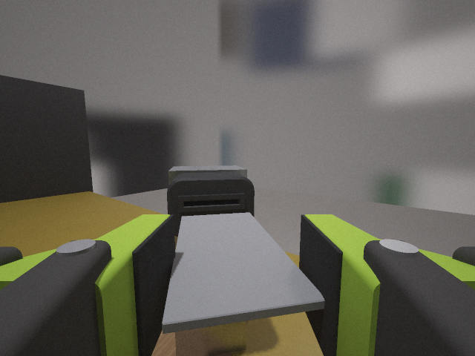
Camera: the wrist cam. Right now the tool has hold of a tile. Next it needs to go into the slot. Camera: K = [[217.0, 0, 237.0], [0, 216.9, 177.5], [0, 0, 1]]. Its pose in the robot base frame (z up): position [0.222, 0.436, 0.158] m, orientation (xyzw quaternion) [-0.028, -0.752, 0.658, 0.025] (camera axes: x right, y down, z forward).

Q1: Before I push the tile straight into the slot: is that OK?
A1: Yes. It's lined up and straight, so guide it straight in.

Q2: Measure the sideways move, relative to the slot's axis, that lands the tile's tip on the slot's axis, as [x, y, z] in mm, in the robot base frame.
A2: [-0.2, 0.0, 0.0]

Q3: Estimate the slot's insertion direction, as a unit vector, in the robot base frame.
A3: [0.12, -0.99, 0.00]
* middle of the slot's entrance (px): (212, 203)
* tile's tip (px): (216, 216)
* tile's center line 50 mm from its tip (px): (238, 282)
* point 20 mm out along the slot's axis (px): (216, 213)
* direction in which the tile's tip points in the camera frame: [-0.19, -0.13, 0.97]
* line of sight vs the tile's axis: 18.2°
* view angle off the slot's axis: 14.8°
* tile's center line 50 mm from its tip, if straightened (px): (238, 282)
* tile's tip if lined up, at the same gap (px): (217, 216)
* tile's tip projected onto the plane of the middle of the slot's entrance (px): (212, 203)
